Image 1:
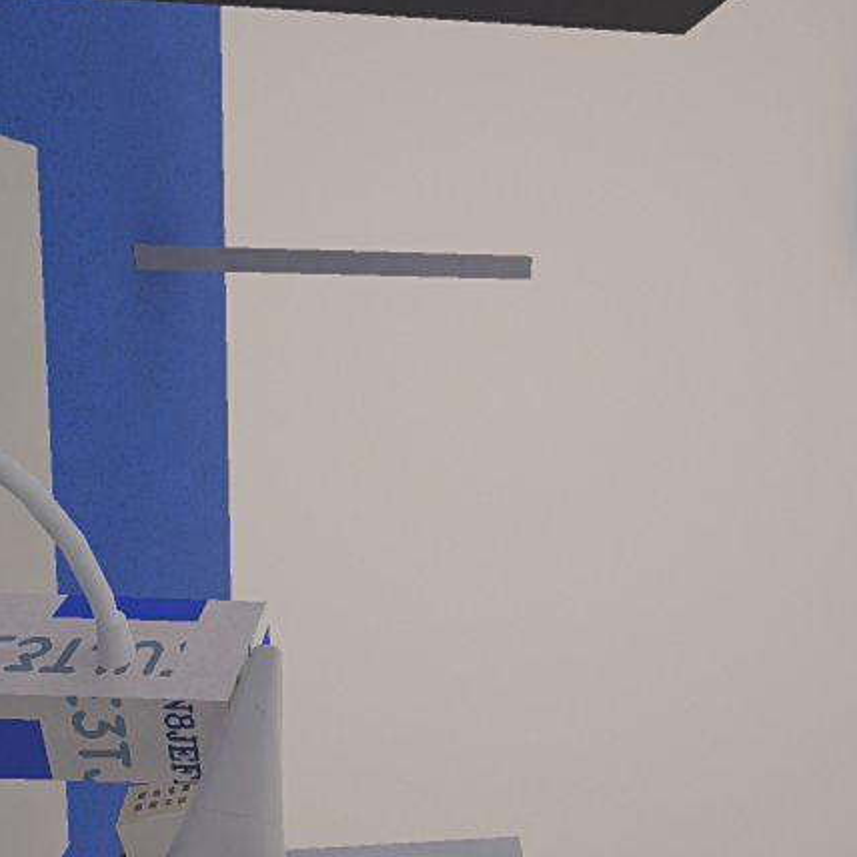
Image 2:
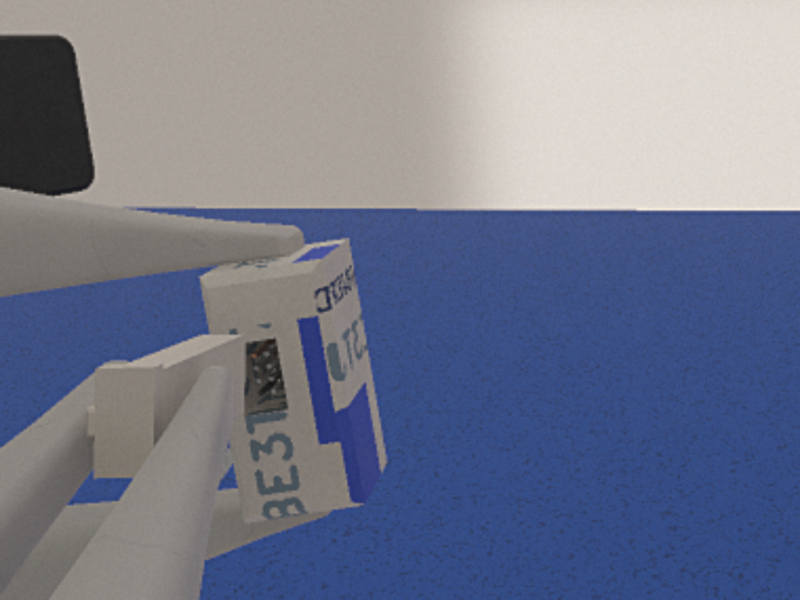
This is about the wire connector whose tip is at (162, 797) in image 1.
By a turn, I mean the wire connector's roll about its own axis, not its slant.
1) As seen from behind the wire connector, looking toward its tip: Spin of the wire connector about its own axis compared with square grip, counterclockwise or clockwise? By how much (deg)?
counterclockwise, 5.5°
